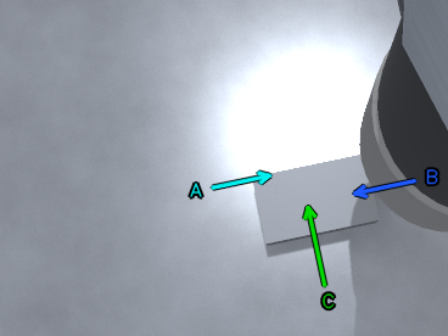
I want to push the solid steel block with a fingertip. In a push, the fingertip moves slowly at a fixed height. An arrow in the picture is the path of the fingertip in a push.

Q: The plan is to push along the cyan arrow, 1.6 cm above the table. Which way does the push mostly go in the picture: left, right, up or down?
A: right

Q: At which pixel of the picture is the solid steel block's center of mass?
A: [315, 200]

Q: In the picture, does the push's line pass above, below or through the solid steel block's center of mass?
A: Above it

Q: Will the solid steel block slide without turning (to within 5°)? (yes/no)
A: no
